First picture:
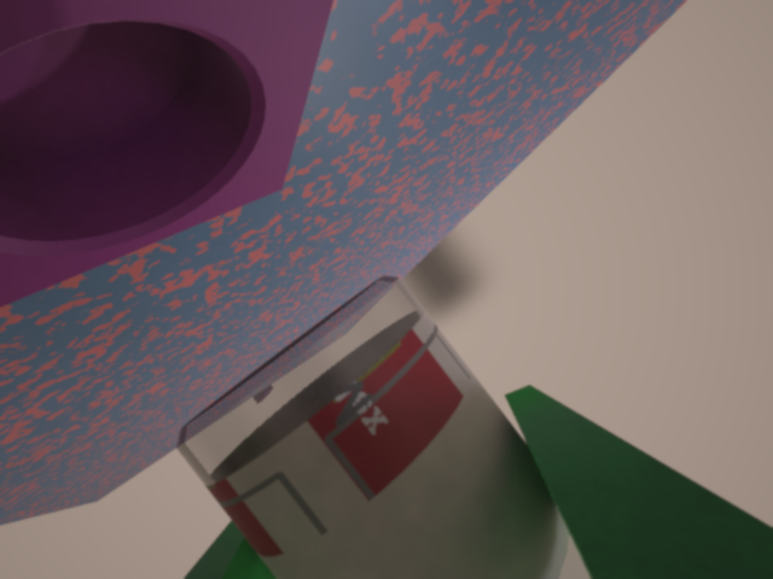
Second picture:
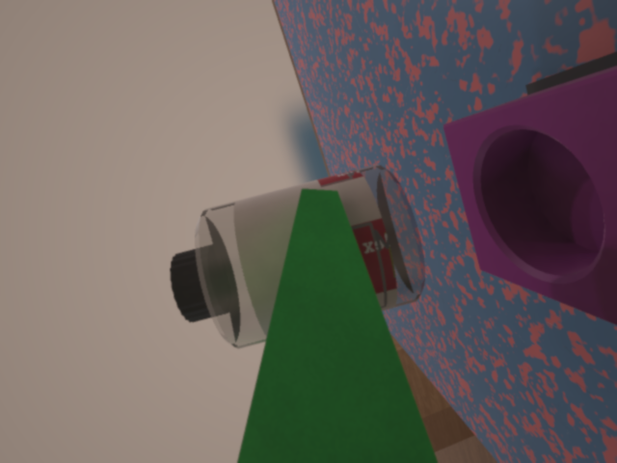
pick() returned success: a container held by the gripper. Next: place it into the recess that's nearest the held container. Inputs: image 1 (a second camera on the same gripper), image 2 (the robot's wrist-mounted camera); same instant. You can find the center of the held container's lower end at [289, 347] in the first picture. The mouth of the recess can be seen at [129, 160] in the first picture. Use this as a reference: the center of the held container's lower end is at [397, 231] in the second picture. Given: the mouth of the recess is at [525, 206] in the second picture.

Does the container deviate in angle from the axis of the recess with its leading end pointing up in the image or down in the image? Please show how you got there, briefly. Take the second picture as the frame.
Leading end at [397, 231]
50 mm back along its center line: [254, 269]
If it were straight, that would be at [258, 283]
The difference has a component of 14.7 px up in the image
At about 3.01 px/mm, that's 14.7 / 3.01 = 4.9 mm
Its tail end leans asin(4.9 / 50) = 6° that way, so its leading end points down in the image
=> down

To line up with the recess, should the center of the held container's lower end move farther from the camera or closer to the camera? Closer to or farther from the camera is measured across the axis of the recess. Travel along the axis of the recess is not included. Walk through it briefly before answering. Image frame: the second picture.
The second picture: leading end at [397, 231], recess at [525, 206]
The first picture: leading end at [289, 347], recess at [129, 160]
Let g be the gap along the axis, d the offset away from the second picture's camera, and s the offset downward in the second picture
s ≈ -6.8 mm
In the second picture it looks 36.8 mm out along the axis: 0.82 g + 0.58 d + 0.02 s = 36.8
In the first picture it looks 4.8 mm across the axis (right is positive): 1.0 d - 0.08 s = 4.8
Solving: g = 42.0 mm, d = 4.3 mm
=> closer

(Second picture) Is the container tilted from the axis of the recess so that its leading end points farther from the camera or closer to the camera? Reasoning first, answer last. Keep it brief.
If it were straight, the container would be seen about 72° from end-on
It's seen about 75° from end-on
Its tail end leans 75 - 72 = 3° farther from the camera, so its leading end points closer to the camera
=> closer
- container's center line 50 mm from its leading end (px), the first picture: [455, 562]
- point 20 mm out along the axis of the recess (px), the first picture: [191, 252]
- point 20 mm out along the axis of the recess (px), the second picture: [470, 226]
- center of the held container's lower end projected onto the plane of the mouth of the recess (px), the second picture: [509, 190]
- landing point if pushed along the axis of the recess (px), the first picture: [165, 167]
